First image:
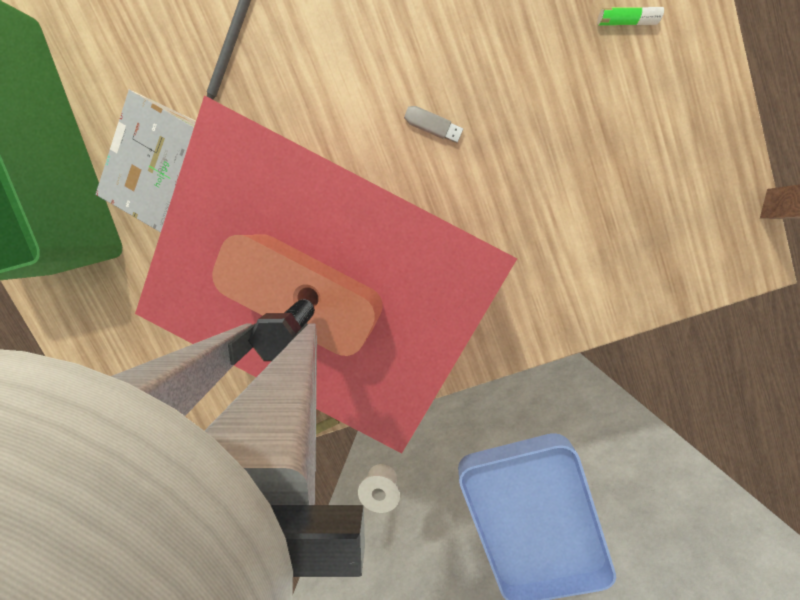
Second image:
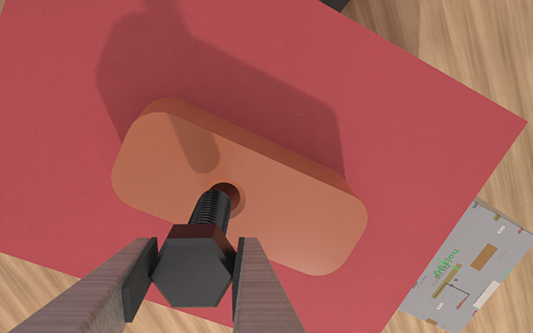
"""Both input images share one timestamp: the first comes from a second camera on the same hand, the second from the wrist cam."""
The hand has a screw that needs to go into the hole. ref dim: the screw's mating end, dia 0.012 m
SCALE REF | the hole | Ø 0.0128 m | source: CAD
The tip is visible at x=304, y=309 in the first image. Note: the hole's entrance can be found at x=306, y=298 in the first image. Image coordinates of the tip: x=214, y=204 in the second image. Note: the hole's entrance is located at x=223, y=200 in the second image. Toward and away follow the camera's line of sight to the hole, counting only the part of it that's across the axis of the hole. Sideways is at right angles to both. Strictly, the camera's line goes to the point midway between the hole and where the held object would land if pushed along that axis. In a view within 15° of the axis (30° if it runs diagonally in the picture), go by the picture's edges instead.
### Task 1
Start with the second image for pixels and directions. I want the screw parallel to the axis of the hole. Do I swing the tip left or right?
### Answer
Left
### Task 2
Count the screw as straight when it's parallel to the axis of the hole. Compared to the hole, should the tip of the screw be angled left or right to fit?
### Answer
Left.
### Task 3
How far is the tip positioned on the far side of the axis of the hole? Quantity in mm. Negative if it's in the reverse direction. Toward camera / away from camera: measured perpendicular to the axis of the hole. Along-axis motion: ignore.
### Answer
-3.4
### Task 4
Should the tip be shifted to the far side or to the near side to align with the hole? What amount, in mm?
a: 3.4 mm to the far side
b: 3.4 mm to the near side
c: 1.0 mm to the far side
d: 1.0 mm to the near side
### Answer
a
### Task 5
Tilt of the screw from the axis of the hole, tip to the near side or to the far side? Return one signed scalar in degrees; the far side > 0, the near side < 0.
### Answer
3
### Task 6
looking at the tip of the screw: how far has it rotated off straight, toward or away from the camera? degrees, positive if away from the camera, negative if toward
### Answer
+3°
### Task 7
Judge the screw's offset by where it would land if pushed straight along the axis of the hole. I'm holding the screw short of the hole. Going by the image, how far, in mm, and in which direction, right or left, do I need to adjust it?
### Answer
3.1 mm, right
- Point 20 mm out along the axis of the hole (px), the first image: x=291, y=306
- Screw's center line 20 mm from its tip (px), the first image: x=292, y=321
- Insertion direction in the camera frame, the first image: [0.11, -0.20, 0.97]
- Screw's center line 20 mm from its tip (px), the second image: x=206, y=229
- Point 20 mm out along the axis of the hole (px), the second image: x=224, y=225
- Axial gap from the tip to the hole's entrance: 11.3 mm
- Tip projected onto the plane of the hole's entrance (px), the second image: x=215, y=191
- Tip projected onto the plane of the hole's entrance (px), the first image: x=311, y=304
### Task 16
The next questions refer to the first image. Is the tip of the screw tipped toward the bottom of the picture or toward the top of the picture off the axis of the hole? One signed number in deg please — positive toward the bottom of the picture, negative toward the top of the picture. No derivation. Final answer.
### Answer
-6
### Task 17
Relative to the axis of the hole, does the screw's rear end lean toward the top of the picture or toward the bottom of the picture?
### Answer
Down
